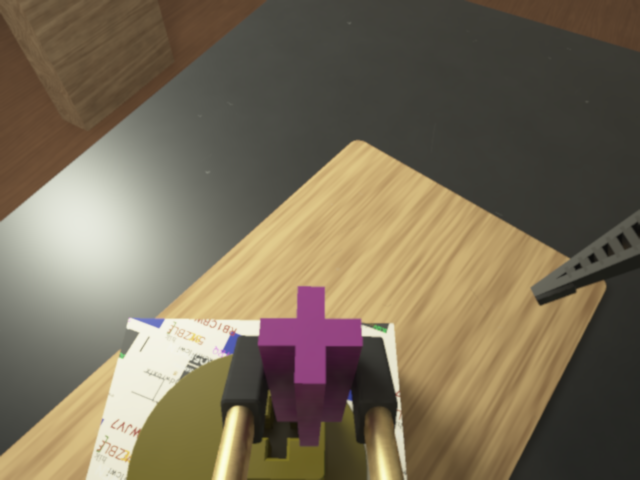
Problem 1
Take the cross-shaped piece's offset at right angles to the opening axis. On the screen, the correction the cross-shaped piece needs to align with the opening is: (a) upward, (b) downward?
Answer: (a) upward
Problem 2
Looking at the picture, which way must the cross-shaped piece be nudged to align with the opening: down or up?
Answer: Up
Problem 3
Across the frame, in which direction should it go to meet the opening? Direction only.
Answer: left
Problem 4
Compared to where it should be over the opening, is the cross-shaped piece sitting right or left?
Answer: right
